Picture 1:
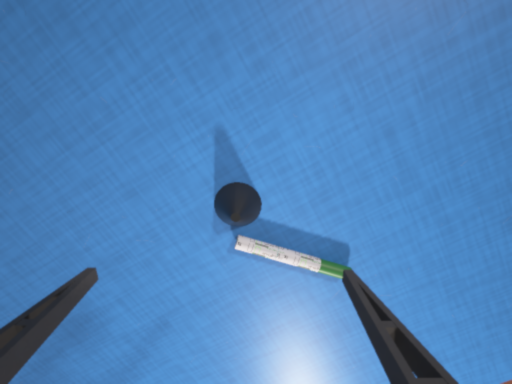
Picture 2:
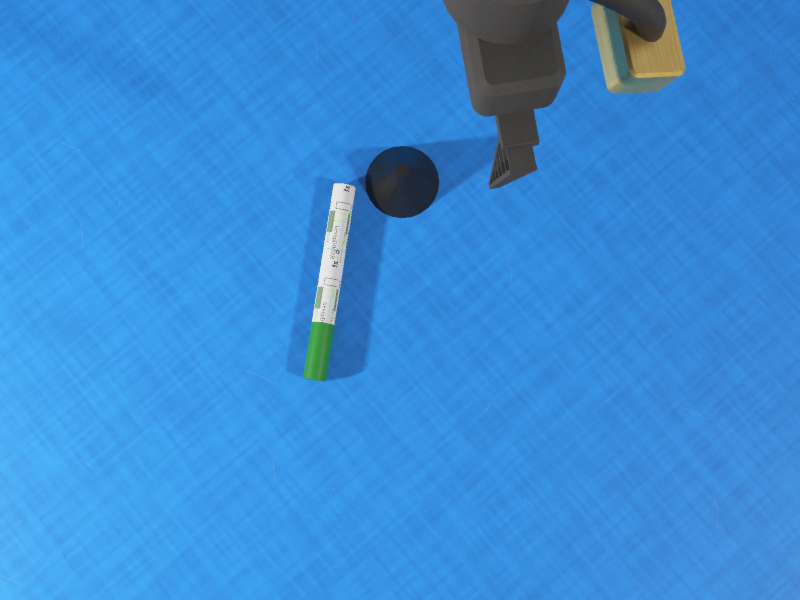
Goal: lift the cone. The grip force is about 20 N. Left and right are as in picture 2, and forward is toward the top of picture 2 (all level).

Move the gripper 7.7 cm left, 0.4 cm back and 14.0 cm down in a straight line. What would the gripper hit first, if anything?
Nothing
